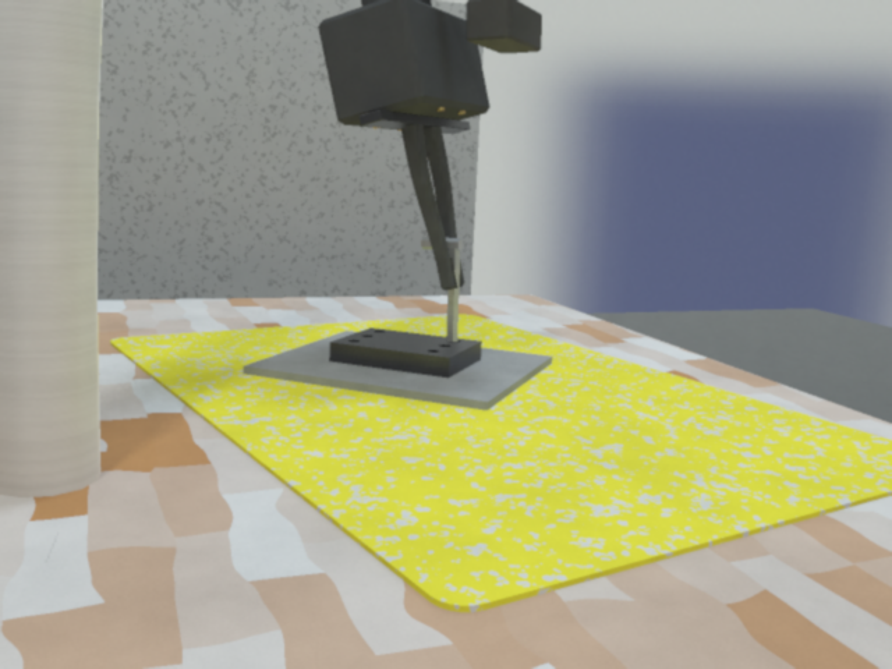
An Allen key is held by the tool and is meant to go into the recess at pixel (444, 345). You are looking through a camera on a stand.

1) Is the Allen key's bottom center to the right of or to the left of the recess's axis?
Right

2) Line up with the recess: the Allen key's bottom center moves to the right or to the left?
Left

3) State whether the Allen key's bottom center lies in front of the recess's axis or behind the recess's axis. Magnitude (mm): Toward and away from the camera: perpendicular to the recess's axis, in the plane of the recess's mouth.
Unclear from this view: somewhere between 2.0 mm in front and 16.0 mm behind. I'd look again from closer, or from another side.

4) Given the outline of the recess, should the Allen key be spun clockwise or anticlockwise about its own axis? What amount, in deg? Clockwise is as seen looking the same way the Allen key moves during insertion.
Can't tell exactly from this view: probably between 32 deg clockwise and 20 deg anticlockwise. I'd look again from closer, or from another side.

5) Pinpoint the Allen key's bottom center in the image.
(451, 341)

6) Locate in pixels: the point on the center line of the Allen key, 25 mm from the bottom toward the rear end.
(452, 303)

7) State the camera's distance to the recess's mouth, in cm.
58.7 cm

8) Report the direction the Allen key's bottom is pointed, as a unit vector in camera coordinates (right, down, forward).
[-0.03, 0.99, 0.16]

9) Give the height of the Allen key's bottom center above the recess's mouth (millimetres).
1.4 mm

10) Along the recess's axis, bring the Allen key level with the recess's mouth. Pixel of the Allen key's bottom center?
(451, 343)
